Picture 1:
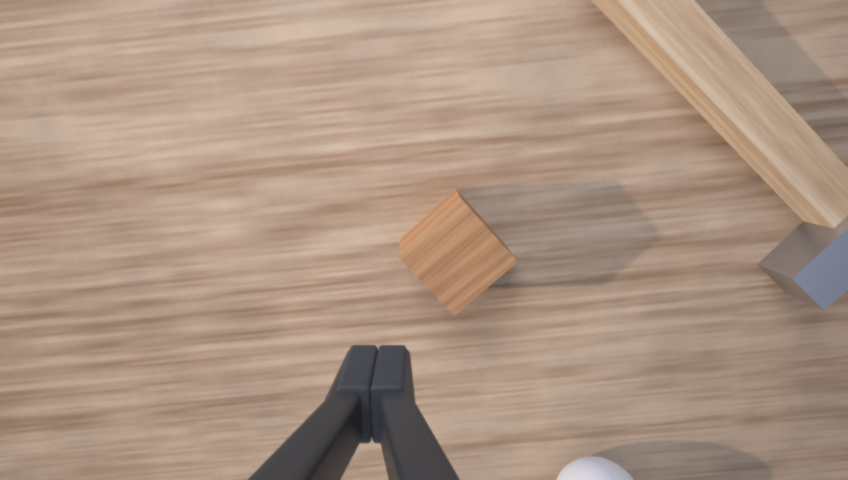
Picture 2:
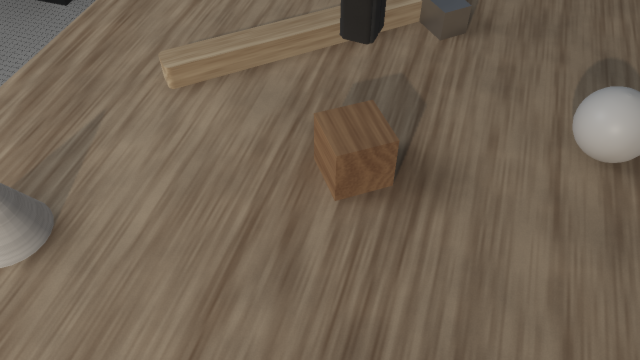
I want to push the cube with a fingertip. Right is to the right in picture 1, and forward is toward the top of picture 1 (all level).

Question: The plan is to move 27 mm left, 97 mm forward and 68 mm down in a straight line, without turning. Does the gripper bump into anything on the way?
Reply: No.
